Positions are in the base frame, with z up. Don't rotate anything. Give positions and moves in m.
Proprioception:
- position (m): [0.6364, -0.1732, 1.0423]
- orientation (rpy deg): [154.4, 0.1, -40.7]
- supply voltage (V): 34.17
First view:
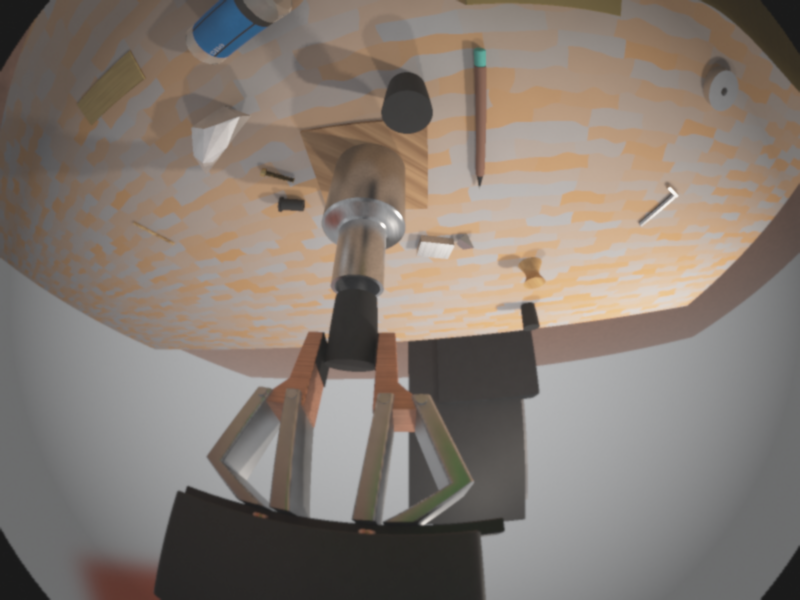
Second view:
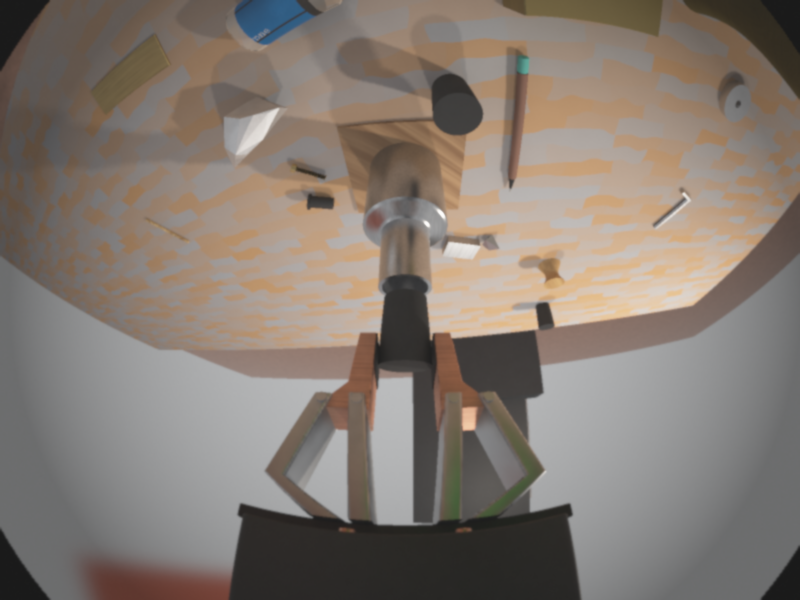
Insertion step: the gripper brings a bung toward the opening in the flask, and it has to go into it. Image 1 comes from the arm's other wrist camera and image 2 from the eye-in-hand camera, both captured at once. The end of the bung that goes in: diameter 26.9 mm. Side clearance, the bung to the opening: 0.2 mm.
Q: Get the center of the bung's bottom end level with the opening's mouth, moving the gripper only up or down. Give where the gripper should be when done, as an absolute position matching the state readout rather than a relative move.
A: [0.6364, -0.1732, 1.0353]

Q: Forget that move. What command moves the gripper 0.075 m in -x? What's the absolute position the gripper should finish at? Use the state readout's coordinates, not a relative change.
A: [0.5614, -0.1732, 1.0423]
